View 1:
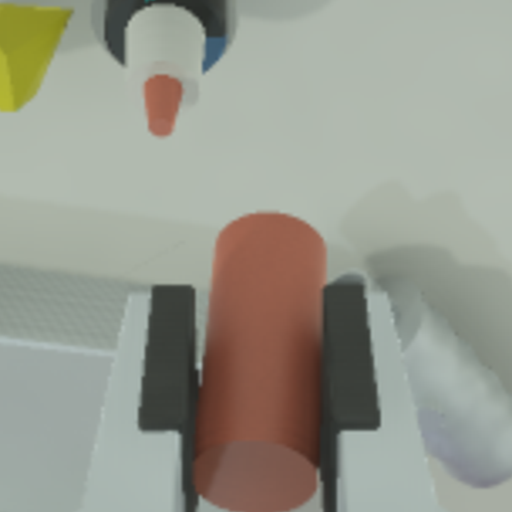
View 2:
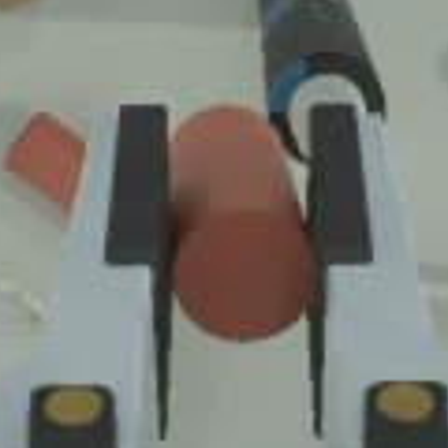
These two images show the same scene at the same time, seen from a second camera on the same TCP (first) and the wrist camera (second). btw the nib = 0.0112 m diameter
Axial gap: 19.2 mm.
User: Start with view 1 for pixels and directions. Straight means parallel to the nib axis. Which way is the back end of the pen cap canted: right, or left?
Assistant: It's canted left.
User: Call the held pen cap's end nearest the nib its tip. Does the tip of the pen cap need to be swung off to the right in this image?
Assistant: No.
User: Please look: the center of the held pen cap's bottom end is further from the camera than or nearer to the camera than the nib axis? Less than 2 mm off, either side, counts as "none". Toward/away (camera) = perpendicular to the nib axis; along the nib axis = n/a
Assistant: further
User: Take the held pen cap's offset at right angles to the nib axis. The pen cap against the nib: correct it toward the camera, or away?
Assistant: toward the camera
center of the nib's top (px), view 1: (161, 128)
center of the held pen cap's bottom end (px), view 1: (271, 251)
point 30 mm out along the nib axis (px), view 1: (152, 299)
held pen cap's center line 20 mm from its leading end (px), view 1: (262, 371)
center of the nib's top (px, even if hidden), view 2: (334, 146)
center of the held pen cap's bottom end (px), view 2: (225, 162)
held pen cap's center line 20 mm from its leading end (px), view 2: (235, 220)
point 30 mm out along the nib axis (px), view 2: (350, 215)
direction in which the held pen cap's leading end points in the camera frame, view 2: [-0.10, -0.38, 0.92]
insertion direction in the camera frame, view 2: [-0.04, -0.34, 0.94]
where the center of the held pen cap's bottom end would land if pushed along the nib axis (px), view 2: (226, 122)
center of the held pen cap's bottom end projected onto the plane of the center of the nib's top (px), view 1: (269, 147)
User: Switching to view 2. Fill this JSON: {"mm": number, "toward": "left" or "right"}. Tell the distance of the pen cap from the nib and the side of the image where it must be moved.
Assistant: {"mm": 14, "toward": "right"}
